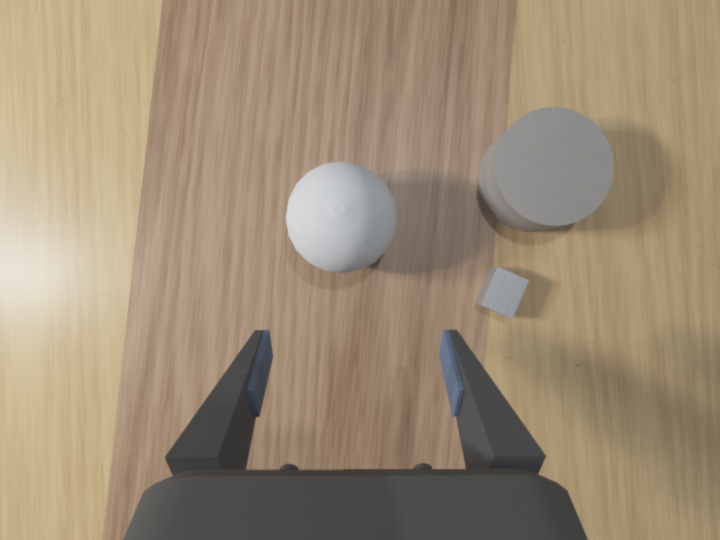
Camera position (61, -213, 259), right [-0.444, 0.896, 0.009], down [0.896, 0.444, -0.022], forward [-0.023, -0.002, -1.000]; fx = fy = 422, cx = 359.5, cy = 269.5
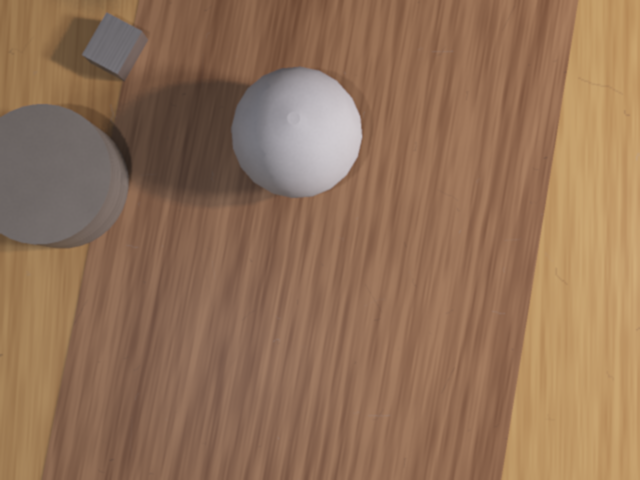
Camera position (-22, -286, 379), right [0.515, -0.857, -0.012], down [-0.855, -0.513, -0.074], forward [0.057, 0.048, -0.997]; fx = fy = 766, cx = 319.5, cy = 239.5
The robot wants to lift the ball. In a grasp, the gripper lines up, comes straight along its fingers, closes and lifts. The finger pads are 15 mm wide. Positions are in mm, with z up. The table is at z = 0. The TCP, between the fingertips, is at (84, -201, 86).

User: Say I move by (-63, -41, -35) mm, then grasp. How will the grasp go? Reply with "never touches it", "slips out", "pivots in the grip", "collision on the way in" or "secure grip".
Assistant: slips out
